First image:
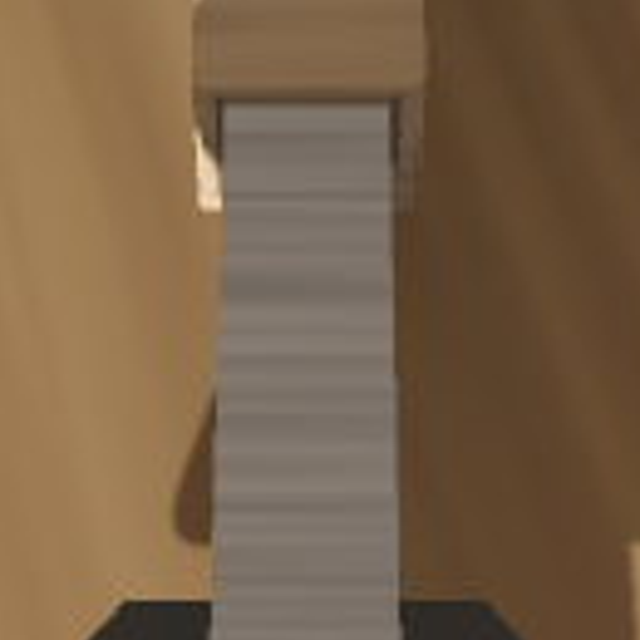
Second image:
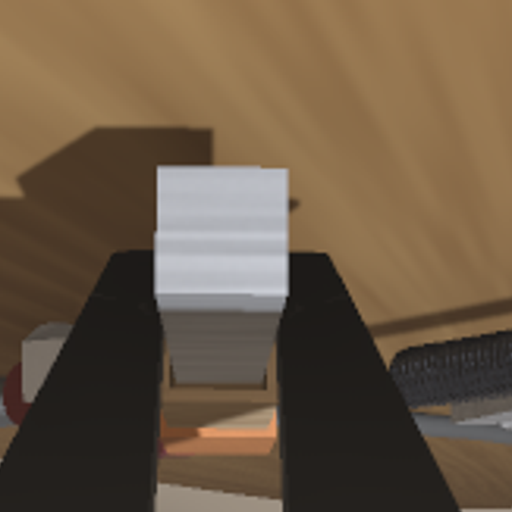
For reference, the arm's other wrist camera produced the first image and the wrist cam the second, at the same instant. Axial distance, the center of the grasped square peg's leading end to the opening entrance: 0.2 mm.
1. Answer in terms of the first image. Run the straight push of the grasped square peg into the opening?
Yes. It's lined up and straight, so push it straight in.
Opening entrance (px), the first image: [308, 149]
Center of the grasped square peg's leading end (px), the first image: [306, 153]
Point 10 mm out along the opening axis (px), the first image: [308, 284]
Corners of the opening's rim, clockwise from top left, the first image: [214, 95], [402, 95], [396, 200], [220, 200]
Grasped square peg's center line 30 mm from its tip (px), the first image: [305, 590]
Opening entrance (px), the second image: [218, 341]
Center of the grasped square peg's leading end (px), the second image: [219, 339]
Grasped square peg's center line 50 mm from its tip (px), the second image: [221, 249]
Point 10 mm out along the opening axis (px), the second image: [218, 327]
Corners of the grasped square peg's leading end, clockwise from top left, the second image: [177, 297], [262, 298], [262, 382], [176, 381]
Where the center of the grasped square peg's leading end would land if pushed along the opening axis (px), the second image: [219, 340]
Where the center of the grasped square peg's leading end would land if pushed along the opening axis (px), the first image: [306, 151]
